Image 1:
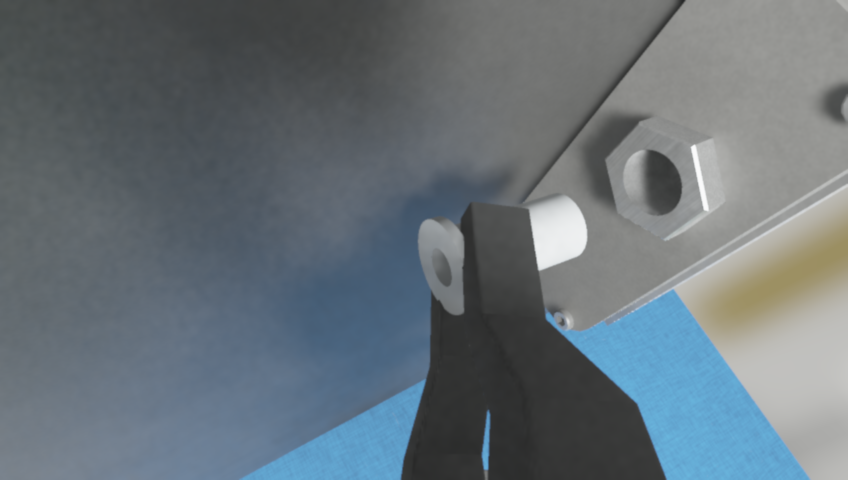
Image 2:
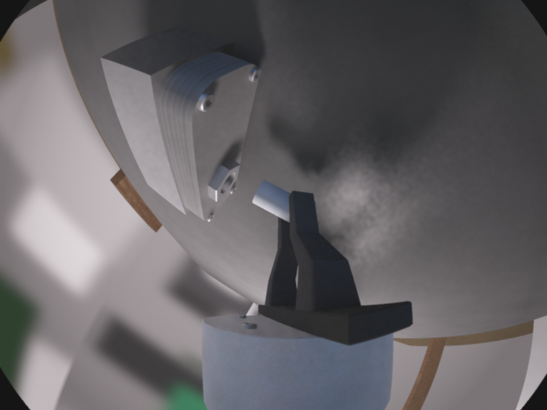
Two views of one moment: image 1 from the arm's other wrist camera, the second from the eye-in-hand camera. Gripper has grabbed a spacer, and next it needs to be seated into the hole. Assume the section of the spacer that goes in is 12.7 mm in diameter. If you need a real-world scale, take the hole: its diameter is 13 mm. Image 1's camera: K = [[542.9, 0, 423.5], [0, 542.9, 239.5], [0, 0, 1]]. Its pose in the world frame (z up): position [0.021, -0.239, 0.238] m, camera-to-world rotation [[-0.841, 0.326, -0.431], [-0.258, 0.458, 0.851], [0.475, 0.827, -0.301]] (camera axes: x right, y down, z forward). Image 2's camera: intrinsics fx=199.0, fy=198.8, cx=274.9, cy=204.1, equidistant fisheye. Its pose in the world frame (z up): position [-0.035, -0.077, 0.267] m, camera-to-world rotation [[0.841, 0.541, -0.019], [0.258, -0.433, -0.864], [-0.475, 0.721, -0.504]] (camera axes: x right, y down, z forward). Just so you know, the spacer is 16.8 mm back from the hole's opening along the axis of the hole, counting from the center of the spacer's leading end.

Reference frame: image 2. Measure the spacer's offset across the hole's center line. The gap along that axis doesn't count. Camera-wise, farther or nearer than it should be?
Nearer
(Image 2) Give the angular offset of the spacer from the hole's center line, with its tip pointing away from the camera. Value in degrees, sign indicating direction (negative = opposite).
0
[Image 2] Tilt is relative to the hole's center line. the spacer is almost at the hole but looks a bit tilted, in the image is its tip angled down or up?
its tip is angled down.
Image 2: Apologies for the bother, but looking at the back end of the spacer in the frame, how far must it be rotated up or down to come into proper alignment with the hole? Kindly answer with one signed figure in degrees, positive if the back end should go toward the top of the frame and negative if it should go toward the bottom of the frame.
-4°
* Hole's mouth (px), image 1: (651, 183)
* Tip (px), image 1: (563, 225)
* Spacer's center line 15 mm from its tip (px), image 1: (497, 248)
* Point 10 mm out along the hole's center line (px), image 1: (614, 198)
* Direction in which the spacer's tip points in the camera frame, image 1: [0.88, -0.28, 0.38]
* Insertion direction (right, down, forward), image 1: [0.84, -0.33, 0.43]
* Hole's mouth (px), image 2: (228, 183)
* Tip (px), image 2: (258, 191)
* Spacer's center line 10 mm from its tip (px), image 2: (277, 200)
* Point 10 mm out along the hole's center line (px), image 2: (243, 193)
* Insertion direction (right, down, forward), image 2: [-0.84, -0.54, 0.02]
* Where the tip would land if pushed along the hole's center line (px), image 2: (230, 173)
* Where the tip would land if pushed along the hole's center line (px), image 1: (623, 199)
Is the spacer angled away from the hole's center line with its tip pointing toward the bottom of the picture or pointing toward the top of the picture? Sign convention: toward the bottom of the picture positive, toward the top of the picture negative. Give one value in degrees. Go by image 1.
4
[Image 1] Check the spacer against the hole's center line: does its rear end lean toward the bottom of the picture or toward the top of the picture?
Up
